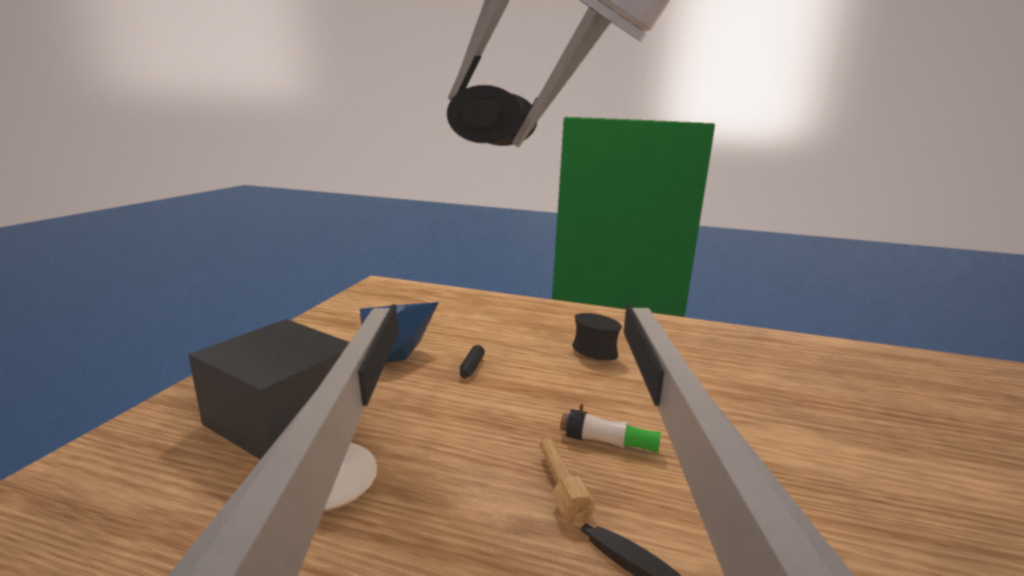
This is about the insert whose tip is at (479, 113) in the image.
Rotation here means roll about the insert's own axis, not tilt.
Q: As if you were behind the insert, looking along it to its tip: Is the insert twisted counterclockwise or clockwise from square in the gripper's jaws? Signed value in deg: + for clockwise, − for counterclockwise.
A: 30

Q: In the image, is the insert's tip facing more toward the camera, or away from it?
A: toward

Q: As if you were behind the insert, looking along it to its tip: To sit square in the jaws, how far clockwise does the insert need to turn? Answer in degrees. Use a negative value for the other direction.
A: -30
